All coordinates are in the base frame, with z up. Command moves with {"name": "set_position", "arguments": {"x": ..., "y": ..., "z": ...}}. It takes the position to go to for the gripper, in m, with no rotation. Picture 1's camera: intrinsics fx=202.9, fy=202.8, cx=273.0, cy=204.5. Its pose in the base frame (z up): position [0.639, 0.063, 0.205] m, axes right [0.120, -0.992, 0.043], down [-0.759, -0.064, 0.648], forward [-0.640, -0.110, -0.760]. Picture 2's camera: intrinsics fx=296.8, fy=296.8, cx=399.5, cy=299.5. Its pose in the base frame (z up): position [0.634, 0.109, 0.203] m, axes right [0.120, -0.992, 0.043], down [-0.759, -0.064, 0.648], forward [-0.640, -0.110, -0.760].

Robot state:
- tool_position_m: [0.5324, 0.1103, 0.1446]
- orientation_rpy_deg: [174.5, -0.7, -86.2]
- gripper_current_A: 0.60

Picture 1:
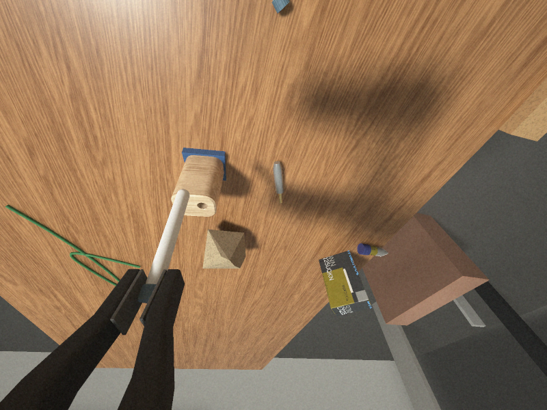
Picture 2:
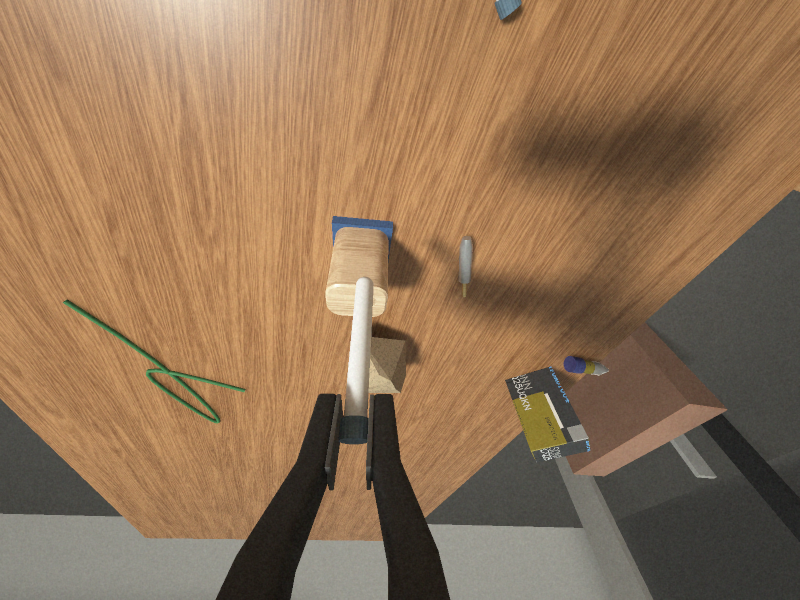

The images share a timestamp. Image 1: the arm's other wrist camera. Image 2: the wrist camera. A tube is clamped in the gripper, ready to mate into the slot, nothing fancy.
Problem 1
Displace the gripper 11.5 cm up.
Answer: {"name": "set_position", "arguments": {"x": 0.5324, "y": 0.1103, "z": 0.2596}}
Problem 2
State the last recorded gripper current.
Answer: 0.60 A
